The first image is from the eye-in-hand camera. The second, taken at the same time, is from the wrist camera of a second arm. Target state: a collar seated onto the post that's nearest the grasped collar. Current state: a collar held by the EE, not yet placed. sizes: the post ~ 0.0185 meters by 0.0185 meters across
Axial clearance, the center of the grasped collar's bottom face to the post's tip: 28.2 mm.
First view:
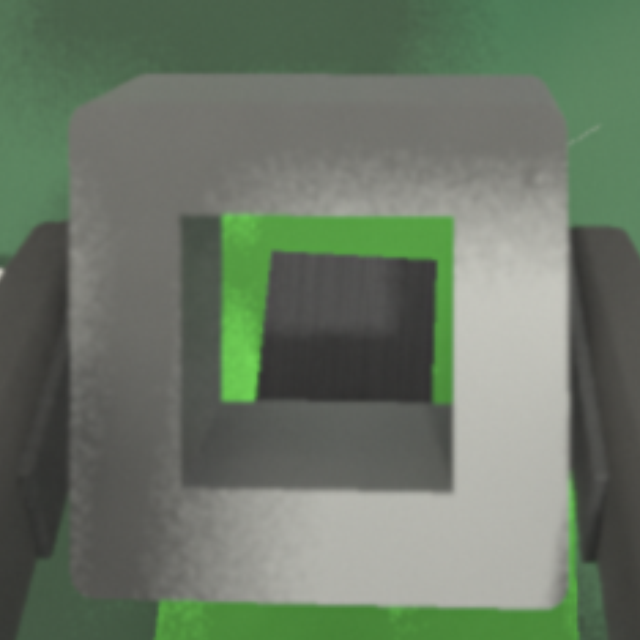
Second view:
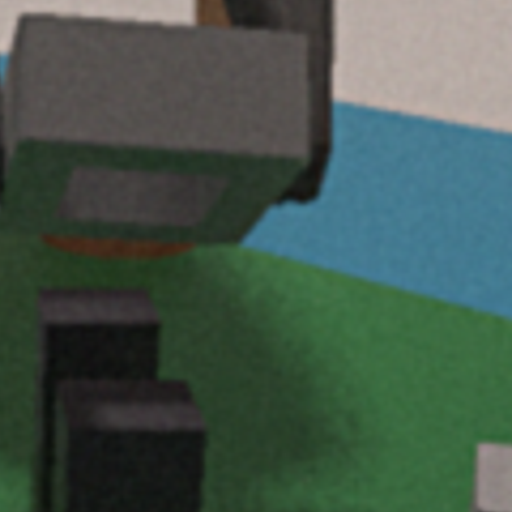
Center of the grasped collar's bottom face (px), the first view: (337, 285)
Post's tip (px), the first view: (348, 340)
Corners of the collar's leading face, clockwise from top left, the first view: (128, 73), (549, 74), (550, 501), (129, 493)
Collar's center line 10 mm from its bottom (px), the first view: (325, 323)
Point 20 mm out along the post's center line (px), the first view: (344, 285)
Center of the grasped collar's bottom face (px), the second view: (139, 198)
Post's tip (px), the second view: (129, 402)
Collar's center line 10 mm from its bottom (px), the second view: (139, 127)
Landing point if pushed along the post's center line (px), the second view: (129, 396)
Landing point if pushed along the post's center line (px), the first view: (344, 363)
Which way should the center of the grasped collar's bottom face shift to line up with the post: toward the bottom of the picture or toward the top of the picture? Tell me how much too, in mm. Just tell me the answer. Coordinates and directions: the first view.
2.3 mm up
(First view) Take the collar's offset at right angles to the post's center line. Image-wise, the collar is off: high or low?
Low
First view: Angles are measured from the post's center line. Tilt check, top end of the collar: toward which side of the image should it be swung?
Right
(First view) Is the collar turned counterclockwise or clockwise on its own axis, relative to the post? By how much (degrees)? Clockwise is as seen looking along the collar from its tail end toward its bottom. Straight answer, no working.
3° counterclockwise
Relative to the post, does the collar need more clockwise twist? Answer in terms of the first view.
Yes.
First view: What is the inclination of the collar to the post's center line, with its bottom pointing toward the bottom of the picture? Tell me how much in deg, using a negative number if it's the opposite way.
-33
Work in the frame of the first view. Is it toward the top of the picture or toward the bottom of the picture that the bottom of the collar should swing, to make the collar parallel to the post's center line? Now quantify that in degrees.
33° down
